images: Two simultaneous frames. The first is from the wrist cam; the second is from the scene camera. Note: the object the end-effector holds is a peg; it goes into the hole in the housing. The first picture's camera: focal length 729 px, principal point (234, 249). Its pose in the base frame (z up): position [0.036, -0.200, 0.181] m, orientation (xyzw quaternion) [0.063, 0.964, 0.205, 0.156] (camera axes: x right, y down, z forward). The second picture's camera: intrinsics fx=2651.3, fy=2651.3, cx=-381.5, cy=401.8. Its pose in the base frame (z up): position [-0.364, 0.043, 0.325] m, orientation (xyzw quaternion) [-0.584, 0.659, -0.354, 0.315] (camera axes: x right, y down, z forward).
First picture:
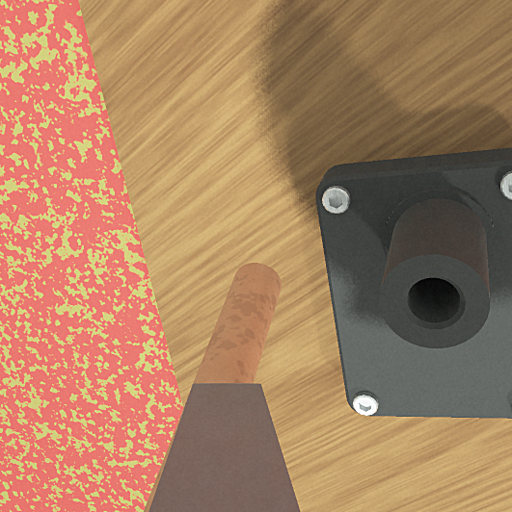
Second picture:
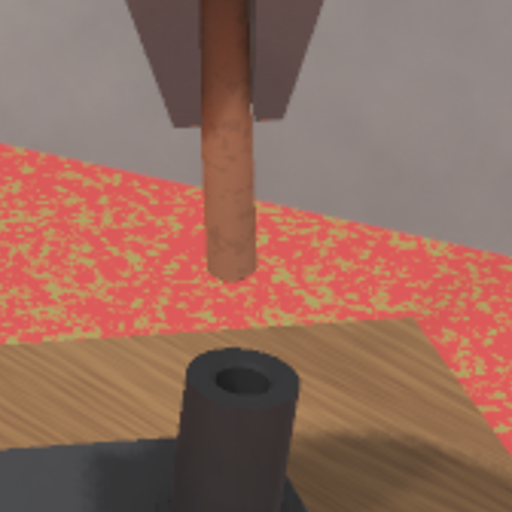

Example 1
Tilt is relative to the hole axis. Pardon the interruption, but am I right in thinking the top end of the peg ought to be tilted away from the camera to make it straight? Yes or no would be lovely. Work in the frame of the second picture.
Yes
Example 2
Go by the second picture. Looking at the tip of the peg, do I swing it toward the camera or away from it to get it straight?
Toward
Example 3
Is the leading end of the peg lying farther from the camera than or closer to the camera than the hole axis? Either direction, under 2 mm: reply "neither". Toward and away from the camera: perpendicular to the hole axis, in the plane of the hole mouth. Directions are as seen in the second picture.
Farther
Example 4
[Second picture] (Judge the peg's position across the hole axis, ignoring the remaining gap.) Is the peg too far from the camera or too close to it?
Too far from the camera, by 35.3 mm.
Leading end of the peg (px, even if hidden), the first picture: (259, 278)
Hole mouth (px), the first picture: (433, 302)
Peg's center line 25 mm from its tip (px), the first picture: (231, 359)
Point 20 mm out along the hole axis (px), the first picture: (428, 356)
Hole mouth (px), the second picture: (243, 377)
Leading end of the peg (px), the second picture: (232, 272)
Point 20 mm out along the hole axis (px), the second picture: (256, 288)
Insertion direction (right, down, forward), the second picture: [0.00, 0.83, 0.55]
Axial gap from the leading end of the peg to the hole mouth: 2.6 mm
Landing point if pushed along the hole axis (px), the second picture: (230, 283)
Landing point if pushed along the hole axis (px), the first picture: (262, 272)
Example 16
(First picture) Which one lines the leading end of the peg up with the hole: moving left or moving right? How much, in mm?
Right, 35.2 mm
